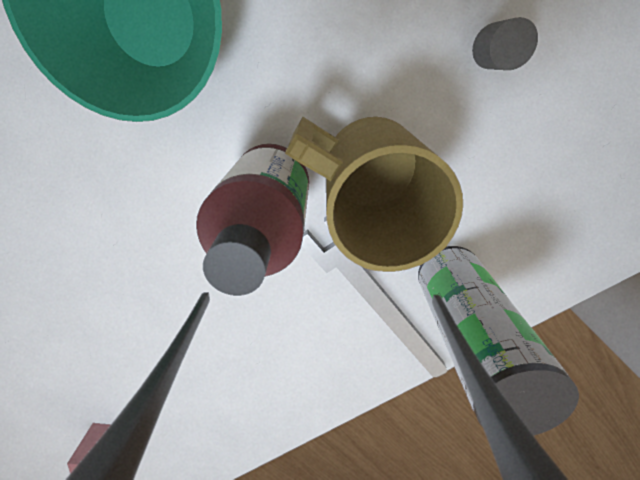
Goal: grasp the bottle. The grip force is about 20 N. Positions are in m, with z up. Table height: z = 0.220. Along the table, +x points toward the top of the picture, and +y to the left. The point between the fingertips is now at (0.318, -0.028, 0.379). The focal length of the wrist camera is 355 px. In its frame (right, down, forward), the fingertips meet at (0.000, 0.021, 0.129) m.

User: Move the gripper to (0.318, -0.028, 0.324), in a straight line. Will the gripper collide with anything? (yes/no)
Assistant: yes
